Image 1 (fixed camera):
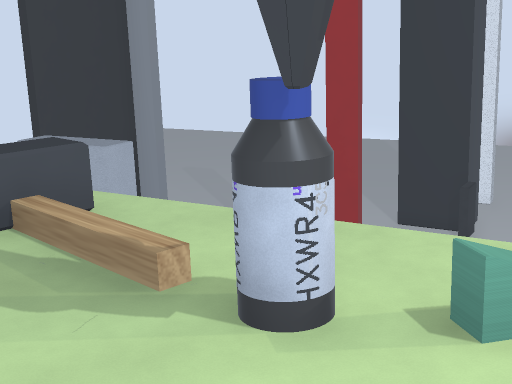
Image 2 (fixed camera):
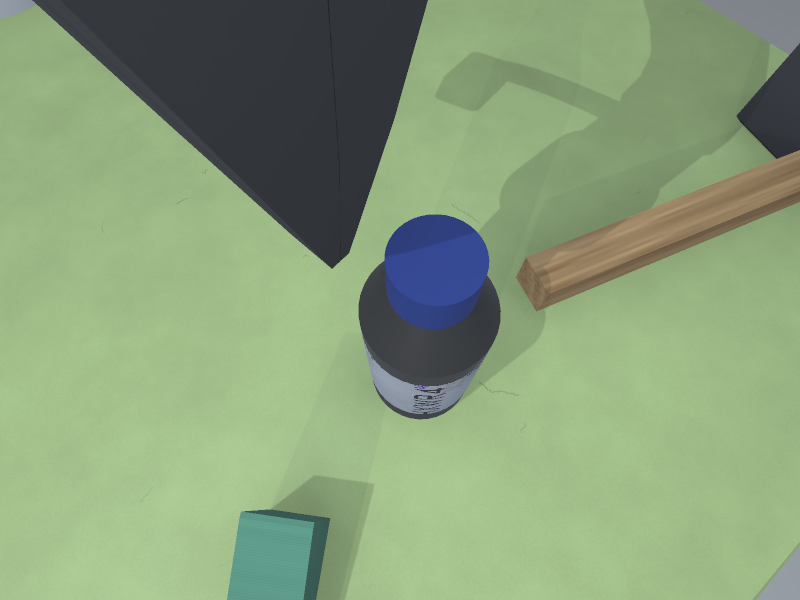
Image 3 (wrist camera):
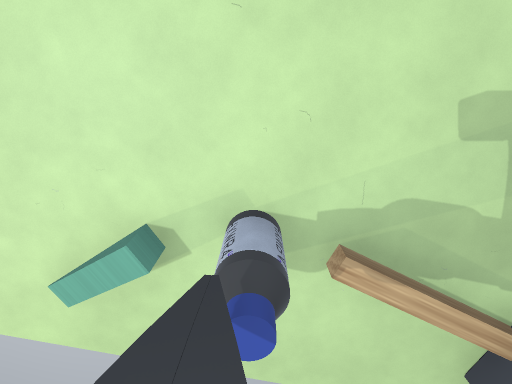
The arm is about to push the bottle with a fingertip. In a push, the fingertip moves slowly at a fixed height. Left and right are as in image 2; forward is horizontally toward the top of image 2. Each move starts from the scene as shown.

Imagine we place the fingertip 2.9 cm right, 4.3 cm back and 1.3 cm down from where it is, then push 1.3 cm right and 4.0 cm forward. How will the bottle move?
It starts to tip over.

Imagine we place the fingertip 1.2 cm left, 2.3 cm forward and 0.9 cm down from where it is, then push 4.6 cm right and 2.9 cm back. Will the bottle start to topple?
Yes.

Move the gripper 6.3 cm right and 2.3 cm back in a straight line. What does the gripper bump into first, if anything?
The bottle

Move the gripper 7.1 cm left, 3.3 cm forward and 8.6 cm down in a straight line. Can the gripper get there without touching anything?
Yes.

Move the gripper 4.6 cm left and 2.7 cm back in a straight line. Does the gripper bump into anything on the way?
No
